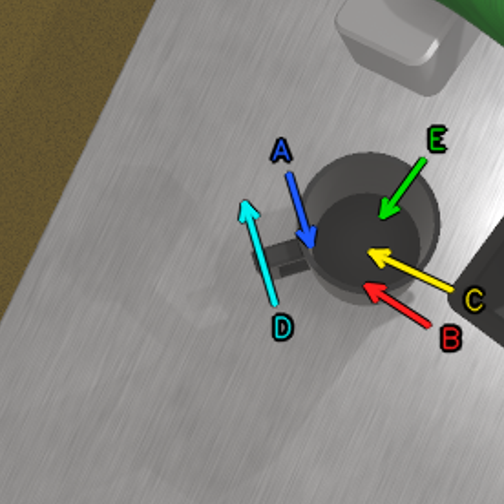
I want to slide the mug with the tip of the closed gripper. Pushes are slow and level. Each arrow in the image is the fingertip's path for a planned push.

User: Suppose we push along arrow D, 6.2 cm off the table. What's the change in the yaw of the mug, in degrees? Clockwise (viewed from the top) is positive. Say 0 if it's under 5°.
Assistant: 38
